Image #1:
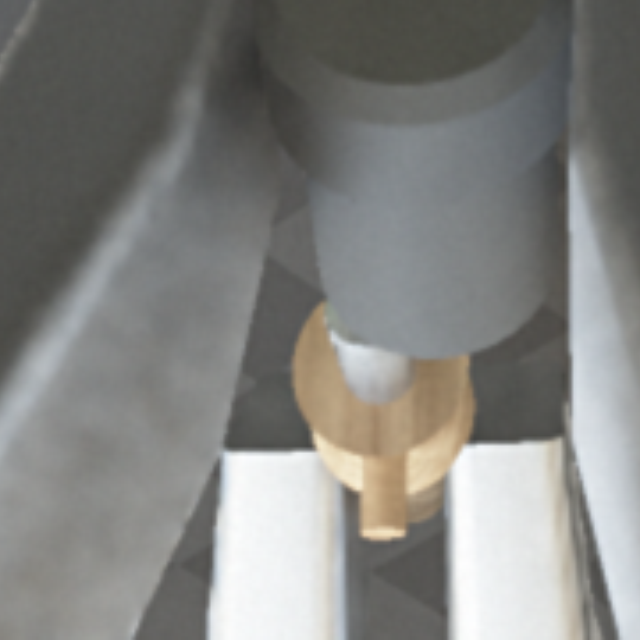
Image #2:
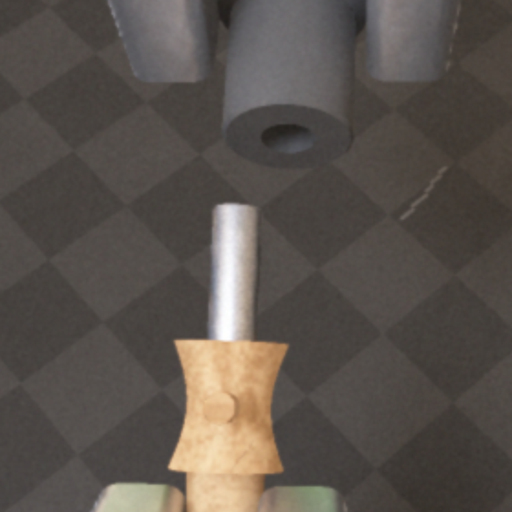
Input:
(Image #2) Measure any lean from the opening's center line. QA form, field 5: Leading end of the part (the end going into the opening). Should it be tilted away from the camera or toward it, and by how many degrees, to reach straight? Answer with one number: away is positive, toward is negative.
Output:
17.6°
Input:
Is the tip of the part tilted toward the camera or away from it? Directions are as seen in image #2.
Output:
toward
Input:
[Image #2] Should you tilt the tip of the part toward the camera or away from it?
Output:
away
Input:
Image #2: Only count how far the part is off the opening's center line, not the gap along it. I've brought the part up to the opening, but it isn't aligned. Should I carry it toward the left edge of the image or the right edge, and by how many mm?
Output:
The right edge, 5.3 mm
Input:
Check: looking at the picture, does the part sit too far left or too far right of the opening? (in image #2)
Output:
Too far left
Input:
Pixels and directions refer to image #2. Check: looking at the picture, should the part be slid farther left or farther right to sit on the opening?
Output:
Farther right
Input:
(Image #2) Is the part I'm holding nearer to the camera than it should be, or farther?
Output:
It's farther than it should be.
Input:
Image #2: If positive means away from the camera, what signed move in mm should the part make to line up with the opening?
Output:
-2.1 mm
